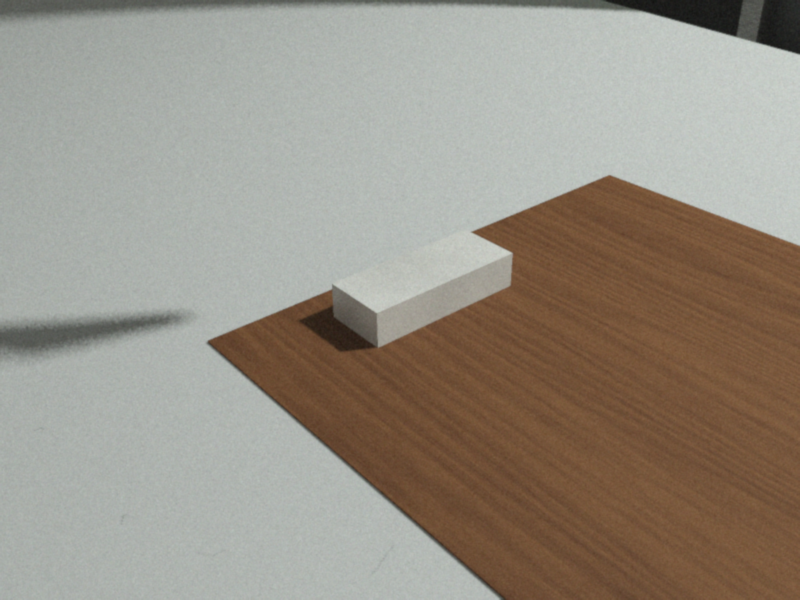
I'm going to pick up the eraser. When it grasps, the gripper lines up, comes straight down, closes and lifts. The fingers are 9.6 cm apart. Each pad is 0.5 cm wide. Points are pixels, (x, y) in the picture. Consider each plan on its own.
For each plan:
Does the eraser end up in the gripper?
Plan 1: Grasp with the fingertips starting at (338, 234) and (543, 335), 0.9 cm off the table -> Yes
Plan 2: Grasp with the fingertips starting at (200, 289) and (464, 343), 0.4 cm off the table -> No
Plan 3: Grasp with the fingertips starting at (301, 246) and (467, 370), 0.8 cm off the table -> Yes
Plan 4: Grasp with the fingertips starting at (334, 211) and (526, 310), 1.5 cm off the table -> No
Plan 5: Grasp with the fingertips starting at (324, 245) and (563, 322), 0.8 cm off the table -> Yes
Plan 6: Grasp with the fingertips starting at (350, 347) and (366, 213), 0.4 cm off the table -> No
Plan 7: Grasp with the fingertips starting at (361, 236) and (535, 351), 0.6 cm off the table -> Yes
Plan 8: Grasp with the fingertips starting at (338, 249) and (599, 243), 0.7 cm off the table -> No
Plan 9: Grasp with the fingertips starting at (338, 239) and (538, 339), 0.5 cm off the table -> Yes
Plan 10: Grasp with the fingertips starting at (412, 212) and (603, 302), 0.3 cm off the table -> No
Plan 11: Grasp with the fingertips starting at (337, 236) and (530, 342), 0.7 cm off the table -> Yes
